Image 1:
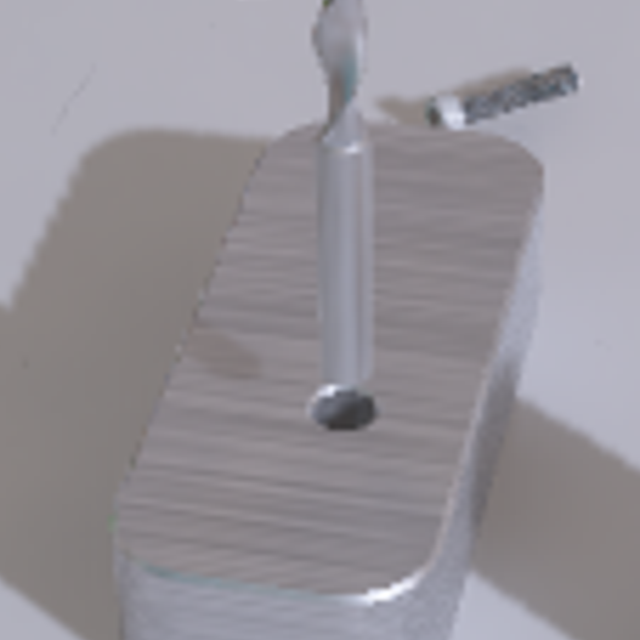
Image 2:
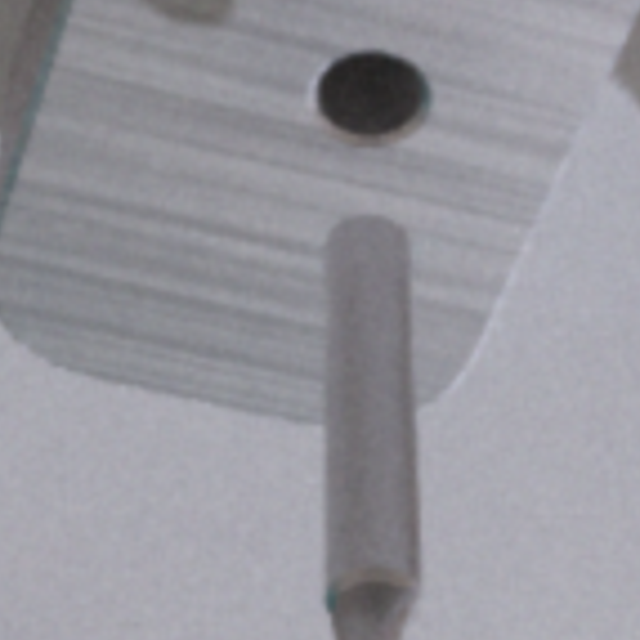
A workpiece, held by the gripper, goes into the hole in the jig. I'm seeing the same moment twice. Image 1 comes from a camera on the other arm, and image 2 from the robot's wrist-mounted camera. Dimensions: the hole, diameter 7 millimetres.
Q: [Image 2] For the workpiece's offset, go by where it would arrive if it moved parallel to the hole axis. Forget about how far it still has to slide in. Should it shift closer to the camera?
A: Yes
